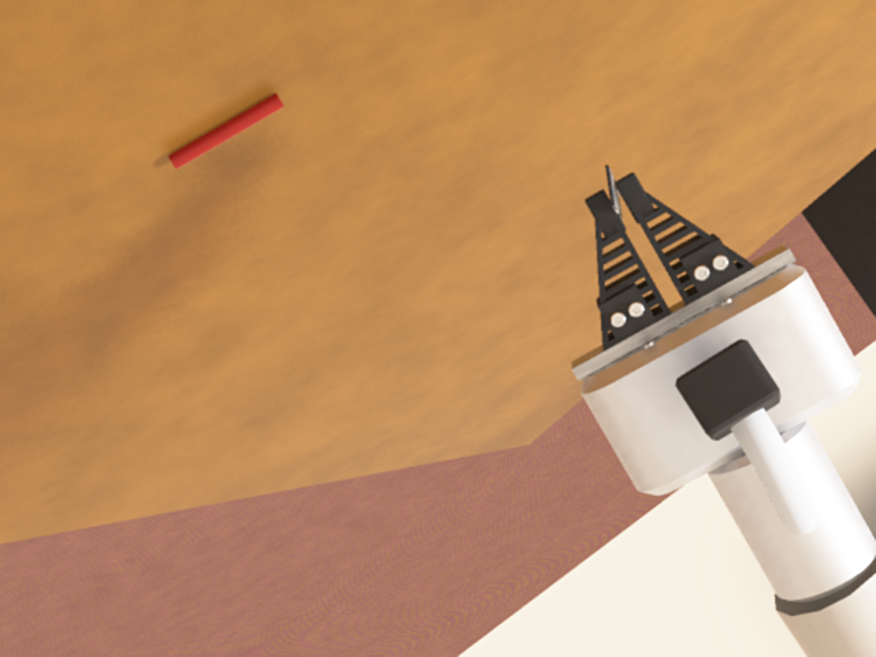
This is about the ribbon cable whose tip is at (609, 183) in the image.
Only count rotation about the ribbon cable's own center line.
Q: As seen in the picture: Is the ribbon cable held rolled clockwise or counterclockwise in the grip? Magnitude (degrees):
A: Clockwise, 20°
